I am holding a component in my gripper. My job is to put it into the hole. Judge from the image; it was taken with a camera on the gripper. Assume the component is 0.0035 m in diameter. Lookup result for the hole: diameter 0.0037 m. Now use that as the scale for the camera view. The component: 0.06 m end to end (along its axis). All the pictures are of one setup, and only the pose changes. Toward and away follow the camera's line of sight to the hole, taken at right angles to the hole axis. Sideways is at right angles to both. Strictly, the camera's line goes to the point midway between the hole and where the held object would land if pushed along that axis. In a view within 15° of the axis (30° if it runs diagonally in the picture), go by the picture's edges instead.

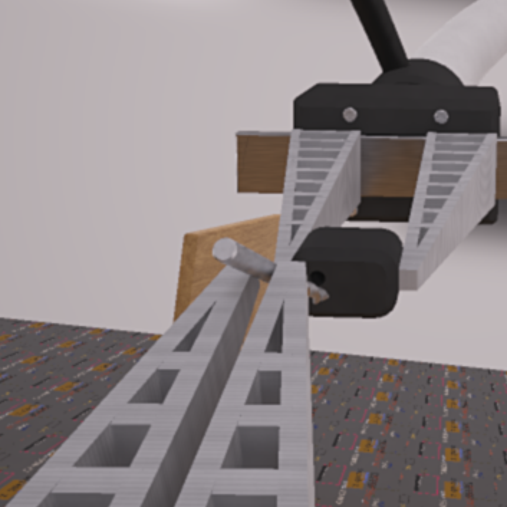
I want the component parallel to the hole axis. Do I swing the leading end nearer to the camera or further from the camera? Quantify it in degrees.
nearer, 26°
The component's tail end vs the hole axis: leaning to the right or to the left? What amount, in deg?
left, 15°
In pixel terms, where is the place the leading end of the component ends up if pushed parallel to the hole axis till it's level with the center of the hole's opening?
(329, 278)
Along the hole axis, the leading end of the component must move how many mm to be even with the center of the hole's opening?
10 mm

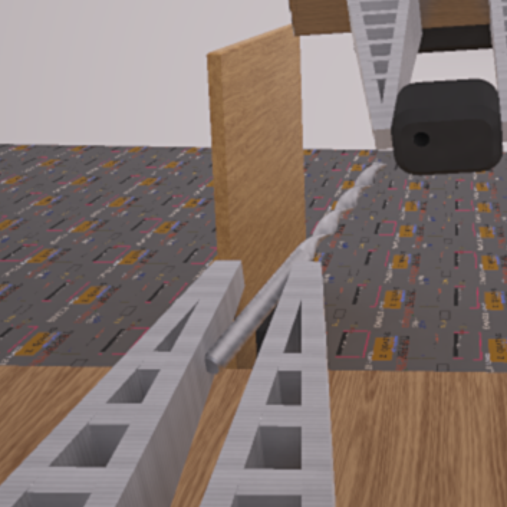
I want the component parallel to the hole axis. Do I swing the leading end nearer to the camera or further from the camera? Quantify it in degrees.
further, 4°
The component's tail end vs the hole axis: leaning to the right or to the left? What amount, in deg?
left, 17°
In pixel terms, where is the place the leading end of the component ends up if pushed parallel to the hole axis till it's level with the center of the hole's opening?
(385, 138)
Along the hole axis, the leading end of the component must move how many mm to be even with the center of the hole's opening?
12 mm

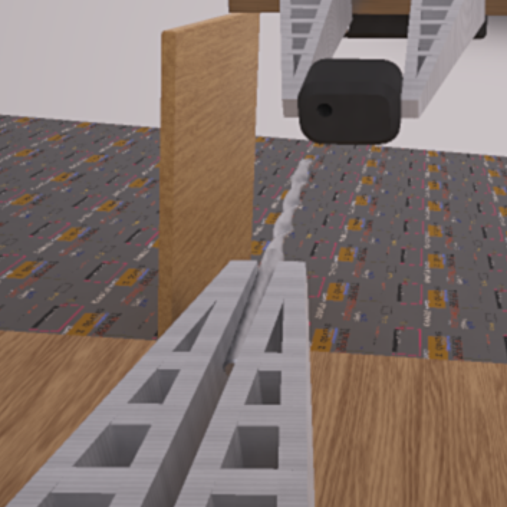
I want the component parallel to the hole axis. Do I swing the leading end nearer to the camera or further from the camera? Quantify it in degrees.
0°
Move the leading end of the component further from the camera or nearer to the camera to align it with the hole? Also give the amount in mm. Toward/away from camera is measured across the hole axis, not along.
0 mm
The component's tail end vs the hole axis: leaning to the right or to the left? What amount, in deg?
0°
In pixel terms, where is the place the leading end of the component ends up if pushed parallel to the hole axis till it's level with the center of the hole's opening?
(324, 109)
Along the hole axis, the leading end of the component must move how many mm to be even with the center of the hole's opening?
26 mm
